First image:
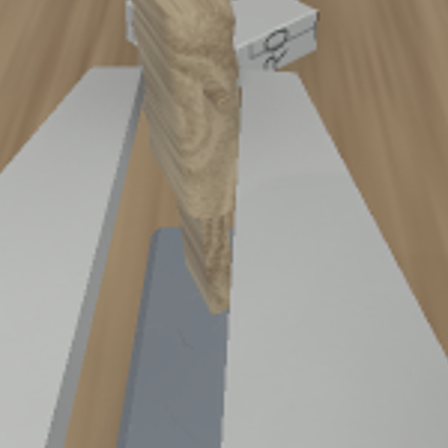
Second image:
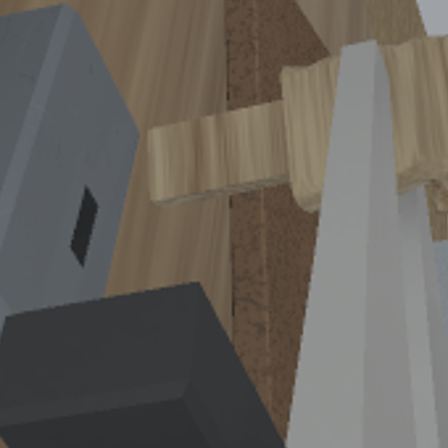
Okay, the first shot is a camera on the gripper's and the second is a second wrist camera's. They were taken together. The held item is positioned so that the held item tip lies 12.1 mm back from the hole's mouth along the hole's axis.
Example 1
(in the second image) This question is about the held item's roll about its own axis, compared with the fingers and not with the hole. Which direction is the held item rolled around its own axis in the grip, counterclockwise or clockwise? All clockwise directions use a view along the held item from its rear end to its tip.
Counterclockwise
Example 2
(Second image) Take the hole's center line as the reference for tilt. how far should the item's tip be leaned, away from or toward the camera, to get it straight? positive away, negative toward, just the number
-3°
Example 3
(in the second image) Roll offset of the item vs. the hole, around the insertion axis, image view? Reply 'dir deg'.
ccw 25
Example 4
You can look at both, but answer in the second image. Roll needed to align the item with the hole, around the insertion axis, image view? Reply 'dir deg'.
cw 25
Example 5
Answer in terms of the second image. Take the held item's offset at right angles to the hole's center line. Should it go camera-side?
No.
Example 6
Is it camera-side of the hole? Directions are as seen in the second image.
Yes.
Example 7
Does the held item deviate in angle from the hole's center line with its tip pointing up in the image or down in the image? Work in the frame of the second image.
Down
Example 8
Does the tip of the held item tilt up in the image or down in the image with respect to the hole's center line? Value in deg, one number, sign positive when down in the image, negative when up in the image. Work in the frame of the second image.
3
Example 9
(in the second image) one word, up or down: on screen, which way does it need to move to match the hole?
down
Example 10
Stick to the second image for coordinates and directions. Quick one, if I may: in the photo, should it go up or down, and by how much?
Down, 5.8 mm
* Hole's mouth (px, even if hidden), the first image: (261, 364)
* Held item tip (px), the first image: (210, 286)
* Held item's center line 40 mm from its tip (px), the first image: (180, 23)
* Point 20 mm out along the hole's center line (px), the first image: (262, 251)
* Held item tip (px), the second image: (154, 168)
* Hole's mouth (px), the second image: (84, 225)
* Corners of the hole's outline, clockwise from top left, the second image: (86, 185), (97, 206), (82, 267), (70, 247)
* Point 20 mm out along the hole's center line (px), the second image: (227, 204)
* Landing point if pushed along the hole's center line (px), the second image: (67, 182)
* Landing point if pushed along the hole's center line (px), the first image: (211, 352)
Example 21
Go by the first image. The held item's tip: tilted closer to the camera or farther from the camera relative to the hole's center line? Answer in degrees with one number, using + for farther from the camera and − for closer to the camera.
0
